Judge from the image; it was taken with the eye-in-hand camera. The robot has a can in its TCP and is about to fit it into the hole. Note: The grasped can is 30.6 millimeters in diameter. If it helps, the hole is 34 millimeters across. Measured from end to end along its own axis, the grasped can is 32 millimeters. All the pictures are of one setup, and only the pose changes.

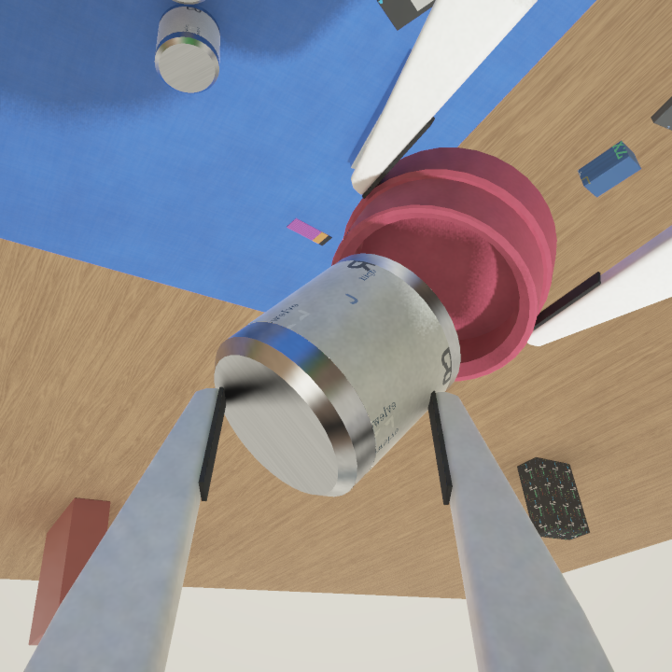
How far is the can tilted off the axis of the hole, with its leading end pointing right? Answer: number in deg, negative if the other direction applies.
19
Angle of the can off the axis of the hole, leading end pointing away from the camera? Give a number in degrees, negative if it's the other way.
-7

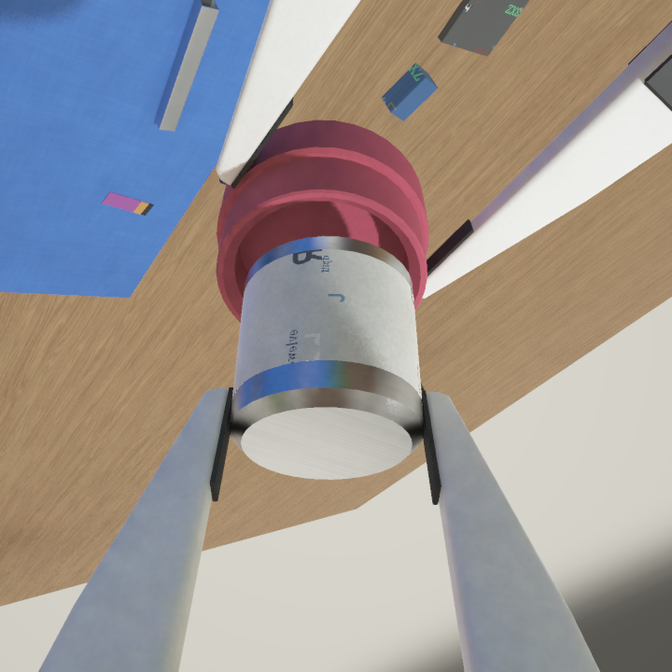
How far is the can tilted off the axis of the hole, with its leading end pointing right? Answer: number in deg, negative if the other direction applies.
0
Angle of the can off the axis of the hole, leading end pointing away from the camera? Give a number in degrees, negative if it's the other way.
-11

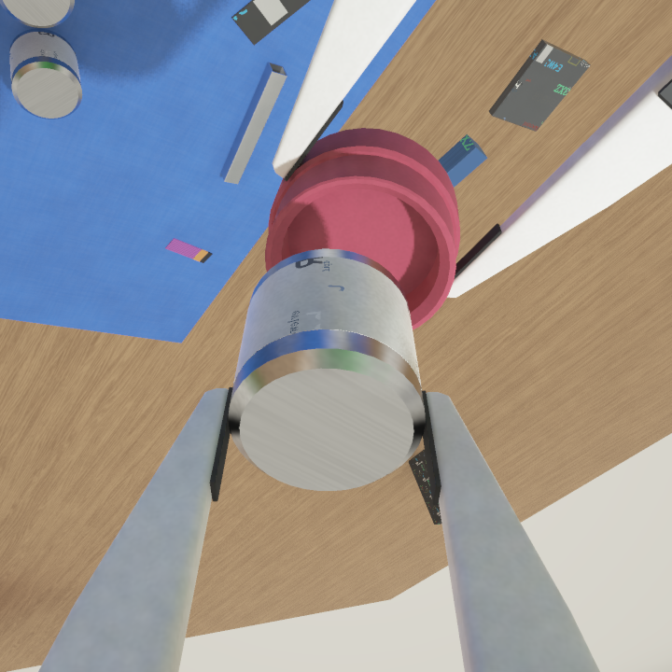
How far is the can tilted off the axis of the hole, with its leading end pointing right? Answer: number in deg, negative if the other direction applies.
-6
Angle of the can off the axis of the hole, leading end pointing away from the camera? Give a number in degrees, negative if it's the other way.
1
